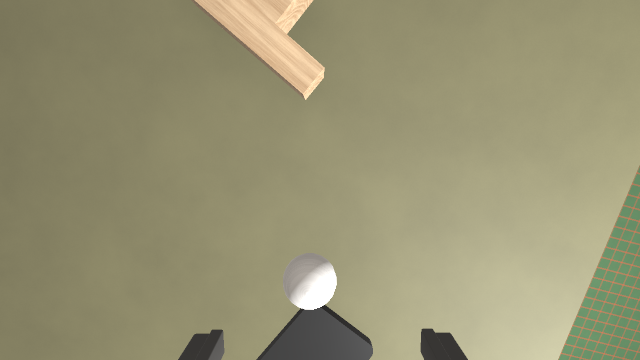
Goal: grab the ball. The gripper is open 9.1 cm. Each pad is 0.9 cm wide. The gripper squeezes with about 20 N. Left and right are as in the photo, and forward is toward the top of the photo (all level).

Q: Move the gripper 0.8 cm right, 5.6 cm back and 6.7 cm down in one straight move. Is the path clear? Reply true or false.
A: true
